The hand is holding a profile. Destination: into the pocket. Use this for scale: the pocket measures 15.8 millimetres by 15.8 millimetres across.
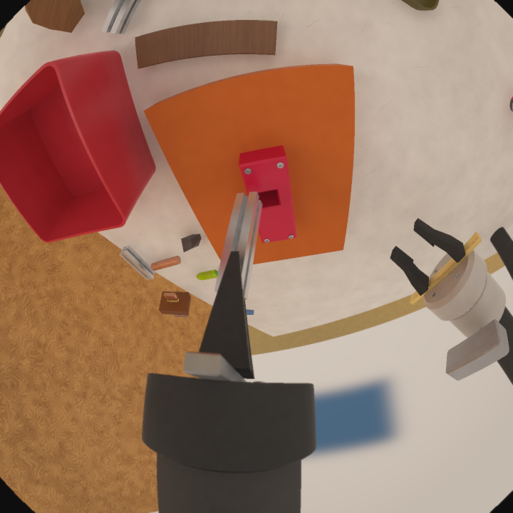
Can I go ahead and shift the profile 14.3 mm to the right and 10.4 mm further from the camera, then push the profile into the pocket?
No. Tilt the profile's back end 11 degrees to the right and 14 degrees nearer to the camera, pivoting on its tip. Twist it 3 degrees clockwise, as seen from its back end. Then make that move, and guide it straight in.
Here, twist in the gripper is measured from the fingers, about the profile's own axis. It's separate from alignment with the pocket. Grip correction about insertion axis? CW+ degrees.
+13°
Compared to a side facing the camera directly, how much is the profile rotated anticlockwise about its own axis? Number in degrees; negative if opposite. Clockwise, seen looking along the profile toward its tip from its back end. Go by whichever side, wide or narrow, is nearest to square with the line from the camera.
25
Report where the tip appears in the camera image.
(249, 199)
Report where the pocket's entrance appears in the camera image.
(268, 199)
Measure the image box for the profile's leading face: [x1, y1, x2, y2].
[236, 191, 262, 206]
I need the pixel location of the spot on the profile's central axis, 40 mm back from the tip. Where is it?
(240, 248)
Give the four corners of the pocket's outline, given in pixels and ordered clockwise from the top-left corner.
(257, 193), (277, 190), (280, 205), (261, 209)
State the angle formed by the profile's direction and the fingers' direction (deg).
15 degrees
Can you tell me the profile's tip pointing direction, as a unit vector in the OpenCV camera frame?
[0.13, -0.90, 0.41]
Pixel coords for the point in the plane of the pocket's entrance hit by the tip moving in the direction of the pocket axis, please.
(249, 190)
